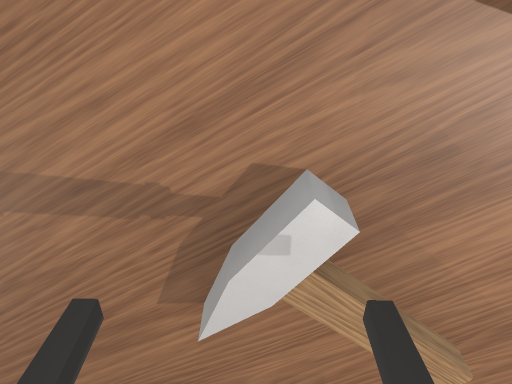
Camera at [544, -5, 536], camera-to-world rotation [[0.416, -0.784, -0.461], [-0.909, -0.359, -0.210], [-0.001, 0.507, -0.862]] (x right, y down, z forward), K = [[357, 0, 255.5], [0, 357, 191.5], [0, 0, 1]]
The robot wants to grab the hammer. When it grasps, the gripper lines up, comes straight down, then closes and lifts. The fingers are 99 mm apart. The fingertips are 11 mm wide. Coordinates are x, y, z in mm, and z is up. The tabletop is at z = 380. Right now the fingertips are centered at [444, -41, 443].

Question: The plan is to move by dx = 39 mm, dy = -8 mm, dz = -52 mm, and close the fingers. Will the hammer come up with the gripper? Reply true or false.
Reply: false

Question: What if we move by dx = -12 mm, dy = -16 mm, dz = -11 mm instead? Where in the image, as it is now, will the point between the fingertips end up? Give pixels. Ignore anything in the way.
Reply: [257, 317]
